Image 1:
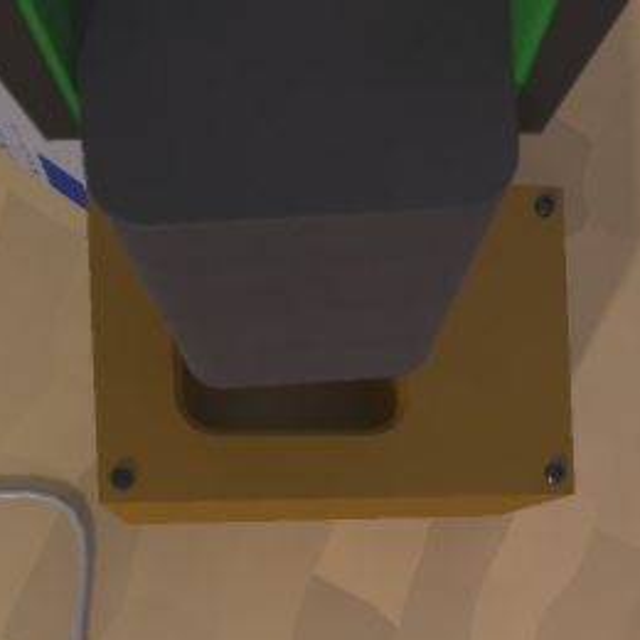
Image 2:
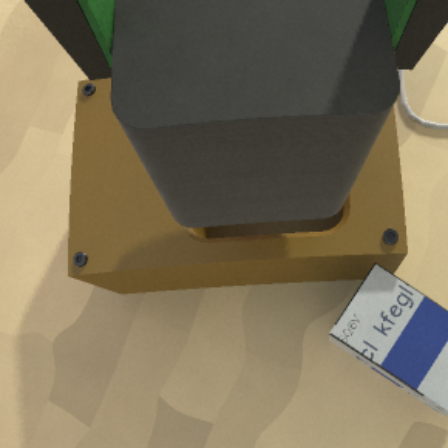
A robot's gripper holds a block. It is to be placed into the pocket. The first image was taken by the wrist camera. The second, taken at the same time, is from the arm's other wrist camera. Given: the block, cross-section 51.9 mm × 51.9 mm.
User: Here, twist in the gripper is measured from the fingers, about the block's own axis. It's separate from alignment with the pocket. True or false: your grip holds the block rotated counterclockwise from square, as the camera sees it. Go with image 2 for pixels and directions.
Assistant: True
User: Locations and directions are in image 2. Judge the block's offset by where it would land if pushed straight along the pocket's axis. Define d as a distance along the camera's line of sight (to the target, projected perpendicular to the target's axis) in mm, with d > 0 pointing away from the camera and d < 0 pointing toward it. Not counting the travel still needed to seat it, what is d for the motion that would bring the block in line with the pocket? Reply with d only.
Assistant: 3.2
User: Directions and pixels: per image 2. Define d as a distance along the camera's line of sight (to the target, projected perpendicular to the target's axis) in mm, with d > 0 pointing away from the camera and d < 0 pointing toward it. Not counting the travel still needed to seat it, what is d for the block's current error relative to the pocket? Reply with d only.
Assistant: -3.2
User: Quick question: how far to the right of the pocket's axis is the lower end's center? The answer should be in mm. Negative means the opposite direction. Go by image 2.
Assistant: -1.1
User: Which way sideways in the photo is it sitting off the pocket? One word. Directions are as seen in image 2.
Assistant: left
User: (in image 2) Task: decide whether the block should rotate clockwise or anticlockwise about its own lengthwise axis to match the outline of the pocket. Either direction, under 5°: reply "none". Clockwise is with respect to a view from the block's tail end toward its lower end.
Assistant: none
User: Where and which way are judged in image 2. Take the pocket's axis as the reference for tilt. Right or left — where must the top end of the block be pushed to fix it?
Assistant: It must be pushed to the left.
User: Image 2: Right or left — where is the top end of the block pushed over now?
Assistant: It is pushed over to the right.
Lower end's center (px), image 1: (302, 260)
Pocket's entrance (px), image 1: (291, 317)
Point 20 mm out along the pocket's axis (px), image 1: (300, 283)
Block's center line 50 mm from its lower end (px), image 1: (295, 103)
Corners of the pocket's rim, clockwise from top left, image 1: (174, 202), (394, 213), (402, 427), (183, 427)
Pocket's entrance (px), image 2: (262, 159)
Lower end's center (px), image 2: (253, 142)
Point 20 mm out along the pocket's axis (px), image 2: (254, 136)
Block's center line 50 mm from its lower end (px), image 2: (250, 53)
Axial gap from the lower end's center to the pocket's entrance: 23.1 mm
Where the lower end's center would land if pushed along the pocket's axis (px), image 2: (262, 168)
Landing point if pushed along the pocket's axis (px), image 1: (291, 303)
